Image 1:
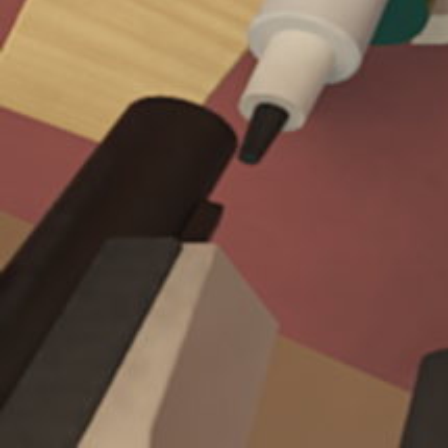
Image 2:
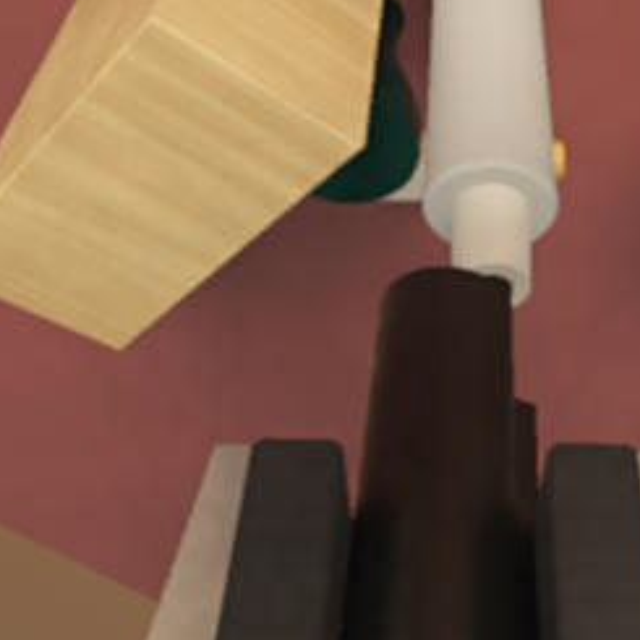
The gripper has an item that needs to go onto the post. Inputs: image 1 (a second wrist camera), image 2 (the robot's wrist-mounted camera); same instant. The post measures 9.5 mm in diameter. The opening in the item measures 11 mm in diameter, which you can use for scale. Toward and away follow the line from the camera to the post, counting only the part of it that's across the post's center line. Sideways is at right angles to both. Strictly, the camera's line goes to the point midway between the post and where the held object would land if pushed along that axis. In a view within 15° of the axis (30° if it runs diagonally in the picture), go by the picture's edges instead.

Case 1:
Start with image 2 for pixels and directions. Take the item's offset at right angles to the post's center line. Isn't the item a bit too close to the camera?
Yes

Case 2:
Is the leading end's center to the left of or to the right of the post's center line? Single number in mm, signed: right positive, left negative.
-4.7

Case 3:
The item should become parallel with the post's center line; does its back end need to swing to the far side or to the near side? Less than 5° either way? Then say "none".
none

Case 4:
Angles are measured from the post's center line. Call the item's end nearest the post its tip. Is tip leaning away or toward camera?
away

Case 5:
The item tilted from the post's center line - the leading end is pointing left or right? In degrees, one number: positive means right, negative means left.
1.3

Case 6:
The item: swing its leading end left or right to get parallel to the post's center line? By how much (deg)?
left, 1.3°
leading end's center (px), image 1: (184, 128)
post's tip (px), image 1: (248, 159)
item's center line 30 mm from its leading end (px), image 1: (8, 390)
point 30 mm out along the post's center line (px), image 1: (118, 414)
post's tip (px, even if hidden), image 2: (493, 345)
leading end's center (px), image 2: (446, 307)
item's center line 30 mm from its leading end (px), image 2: (428, 635)
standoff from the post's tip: 0.7 mm
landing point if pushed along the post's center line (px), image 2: (446, 301)
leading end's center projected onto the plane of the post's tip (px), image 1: (186, 124)

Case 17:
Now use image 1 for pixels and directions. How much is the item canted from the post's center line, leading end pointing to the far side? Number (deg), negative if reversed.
1.1
